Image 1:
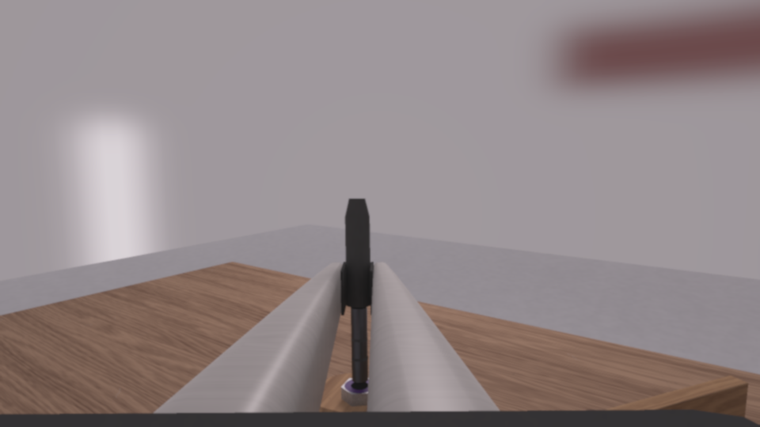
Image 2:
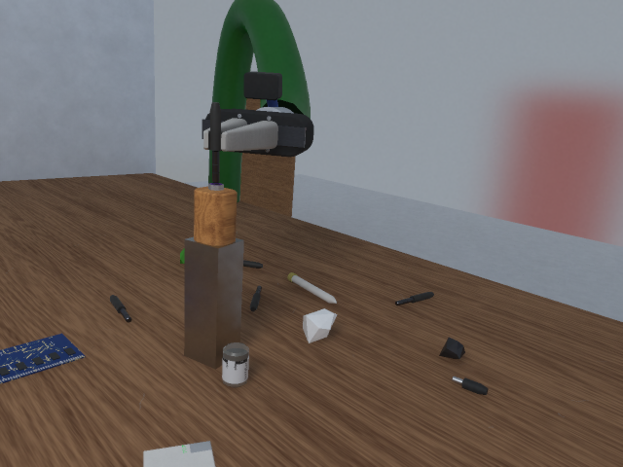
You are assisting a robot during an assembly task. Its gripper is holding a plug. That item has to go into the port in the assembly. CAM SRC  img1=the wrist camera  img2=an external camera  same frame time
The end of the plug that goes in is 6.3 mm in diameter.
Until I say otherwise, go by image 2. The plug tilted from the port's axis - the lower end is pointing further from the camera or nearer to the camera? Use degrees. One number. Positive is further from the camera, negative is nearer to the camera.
6
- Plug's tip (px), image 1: (360, 382)
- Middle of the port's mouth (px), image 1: (359, 385)
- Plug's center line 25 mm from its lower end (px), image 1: (359, 317)
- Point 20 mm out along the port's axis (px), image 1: (359, 336)
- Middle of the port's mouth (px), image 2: (216, 184)
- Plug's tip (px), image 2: (215, 182)
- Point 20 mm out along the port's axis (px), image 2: (216, 162)
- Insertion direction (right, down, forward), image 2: [-0.07, 0.96, 0.26]
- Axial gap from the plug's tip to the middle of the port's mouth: 0.0015 m
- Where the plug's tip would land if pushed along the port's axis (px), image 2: (215, 184)
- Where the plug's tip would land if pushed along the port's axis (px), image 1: (360, 385)
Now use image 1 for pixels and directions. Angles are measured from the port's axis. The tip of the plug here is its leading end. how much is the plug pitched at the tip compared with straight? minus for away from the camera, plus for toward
+6°
